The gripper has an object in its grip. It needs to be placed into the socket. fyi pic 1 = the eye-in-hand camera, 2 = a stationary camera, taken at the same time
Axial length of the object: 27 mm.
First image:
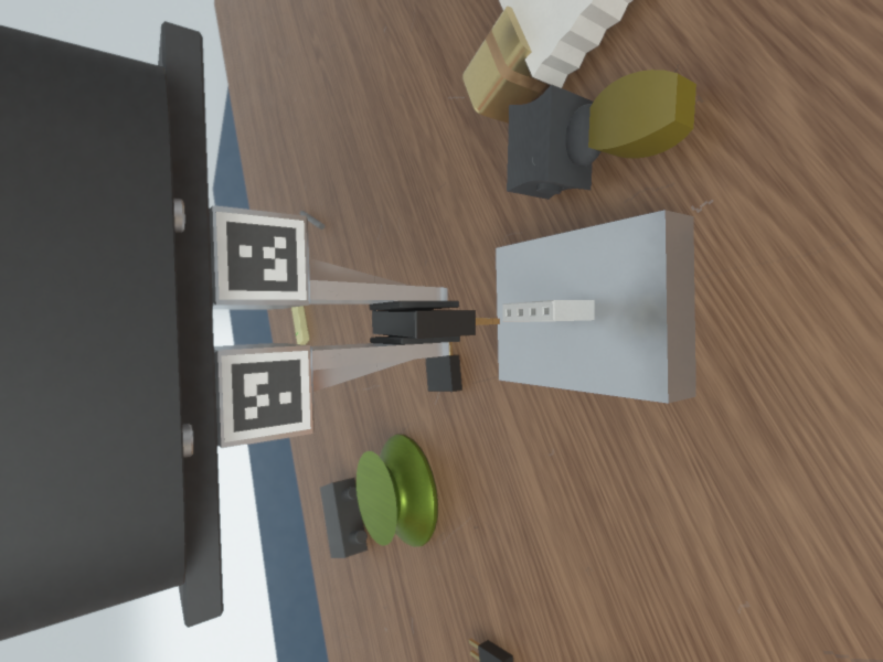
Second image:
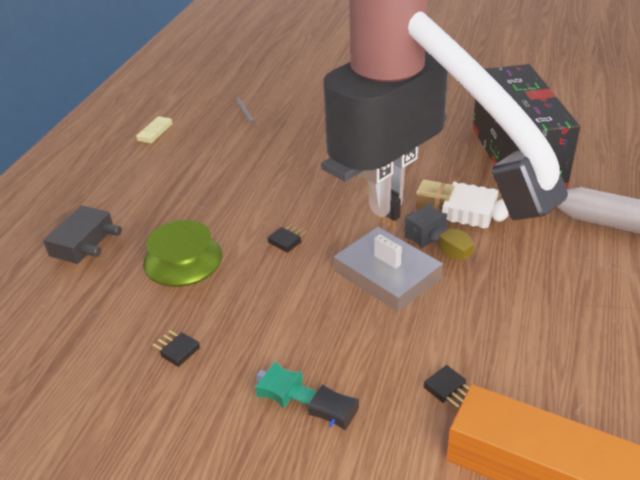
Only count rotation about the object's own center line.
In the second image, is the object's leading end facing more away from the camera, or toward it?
away
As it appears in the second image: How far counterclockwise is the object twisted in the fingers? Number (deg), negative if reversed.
-3
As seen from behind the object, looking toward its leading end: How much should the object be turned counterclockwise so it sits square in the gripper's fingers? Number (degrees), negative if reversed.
+3
